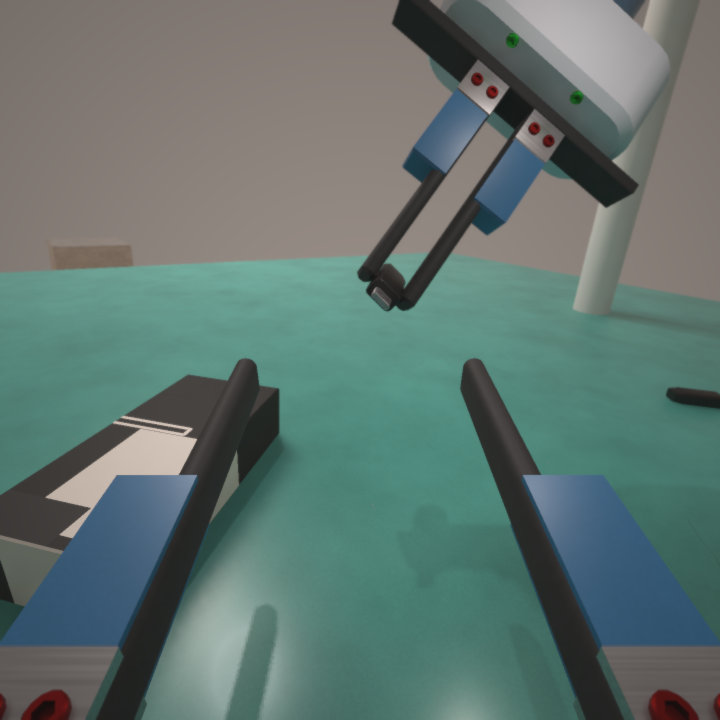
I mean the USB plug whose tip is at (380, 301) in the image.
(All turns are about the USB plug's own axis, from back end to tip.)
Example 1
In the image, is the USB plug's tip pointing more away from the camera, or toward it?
toward
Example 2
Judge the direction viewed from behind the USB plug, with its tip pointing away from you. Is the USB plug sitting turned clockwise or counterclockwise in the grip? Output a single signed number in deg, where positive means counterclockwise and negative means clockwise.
8
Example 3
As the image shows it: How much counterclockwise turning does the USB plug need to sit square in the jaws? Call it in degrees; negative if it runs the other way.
8
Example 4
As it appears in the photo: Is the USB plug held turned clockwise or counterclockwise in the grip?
clockwise
